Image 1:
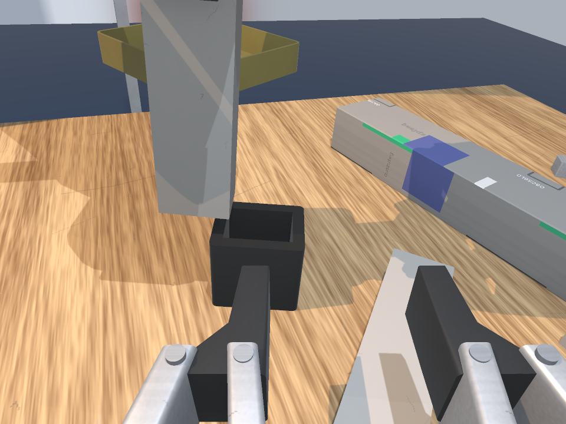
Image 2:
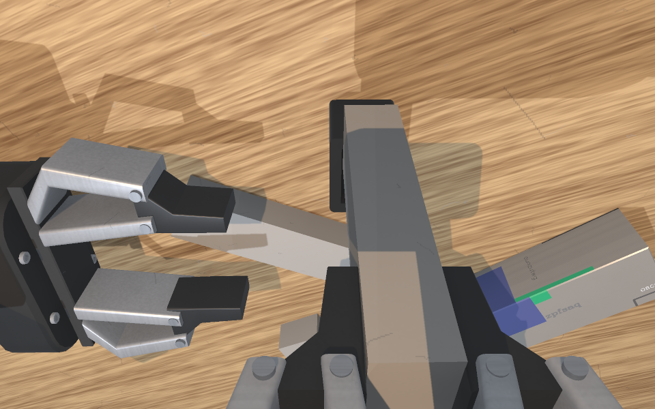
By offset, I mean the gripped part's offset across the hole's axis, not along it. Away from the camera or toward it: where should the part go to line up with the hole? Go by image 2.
Away from it
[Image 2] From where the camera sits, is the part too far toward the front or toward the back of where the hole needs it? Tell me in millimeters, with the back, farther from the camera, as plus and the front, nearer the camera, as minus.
-25.6 mm
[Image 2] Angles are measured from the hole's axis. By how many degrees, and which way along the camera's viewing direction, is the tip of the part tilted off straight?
2° toward the camera
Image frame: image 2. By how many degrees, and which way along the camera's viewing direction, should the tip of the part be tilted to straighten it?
2° away from the camera
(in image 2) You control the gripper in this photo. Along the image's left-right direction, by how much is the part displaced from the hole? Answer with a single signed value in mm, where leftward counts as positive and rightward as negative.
-3.7 mm
